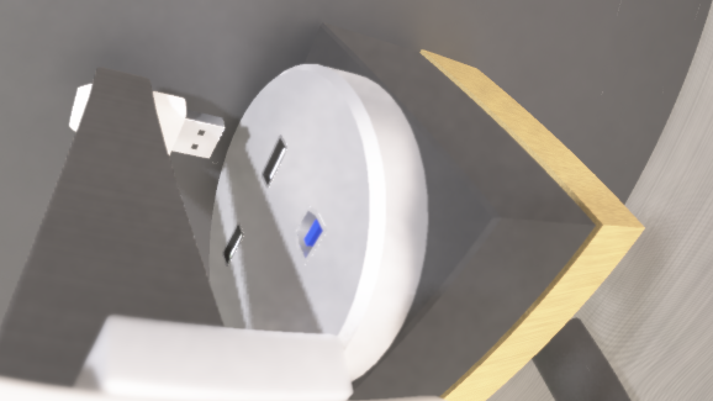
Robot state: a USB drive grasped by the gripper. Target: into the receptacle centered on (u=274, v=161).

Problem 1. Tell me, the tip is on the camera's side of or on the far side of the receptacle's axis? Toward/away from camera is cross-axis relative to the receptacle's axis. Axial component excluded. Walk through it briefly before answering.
Tip at (216, 138), receptacle at (274, 161)
Gap along the axis ≈ 11.4 mm
Pushed straight in, it lands at (252, 144)
Its miss has a component of 23.9 px away from the camera
Scale that way ≈ 1.61 px/mm
Offset = 23.9 / 1.61 = 14.8 mm
=> Far side

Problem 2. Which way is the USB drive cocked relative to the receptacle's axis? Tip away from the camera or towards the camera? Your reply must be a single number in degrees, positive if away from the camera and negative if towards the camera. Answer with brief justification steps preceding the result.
Tip at (216, 138)
30 mm back along its center line: (111, 115)
If it were straight, that would be at (111, 120)
The difference has a component of 0.8 px away from the camera
At about 0.61 px/mm, that's 0.8 / 0.61 = 1.3 mm
Its back end leans asin(1.3 / 30) = 2° that way, so its tip points towards the camera
=> -2

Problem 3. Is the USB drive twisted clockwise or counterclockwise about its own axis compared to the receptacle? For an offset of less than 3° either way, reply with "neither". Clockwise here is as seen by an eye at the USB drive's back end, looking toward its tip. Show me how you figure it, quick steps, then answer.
Across its tip, its midline runs from (208, 153) to (224, 122)
Matched to the receptacle, that would run from (209, 155) to (223, 120)
So it's rolled about 8° clockwise
=> Clockwise

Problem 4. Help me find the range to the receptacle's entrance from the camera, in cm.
13.6 cm

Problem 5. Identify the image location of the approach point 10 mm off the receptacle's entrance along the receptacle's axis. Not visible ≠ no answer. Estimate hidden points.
(239, 156)

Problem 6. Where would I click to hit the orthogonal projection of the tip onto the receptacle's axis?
(234, 155)
